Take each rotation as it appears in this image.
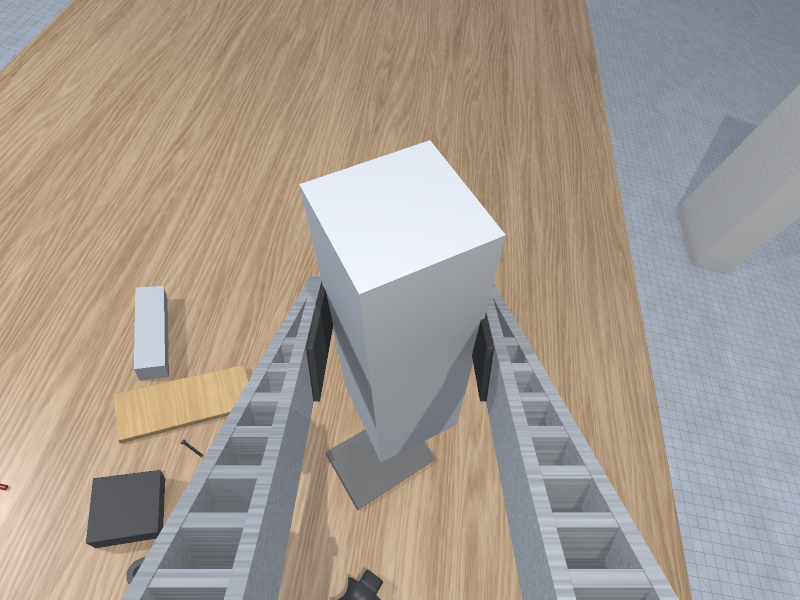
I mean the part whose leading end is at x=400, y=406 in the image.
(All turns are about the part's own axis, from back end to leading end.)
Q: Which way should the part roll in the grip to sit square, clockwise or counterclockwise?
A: clockwise
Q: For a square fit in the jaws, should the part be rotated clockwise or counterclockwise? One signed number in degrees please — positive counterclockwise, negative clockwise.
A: -26.3
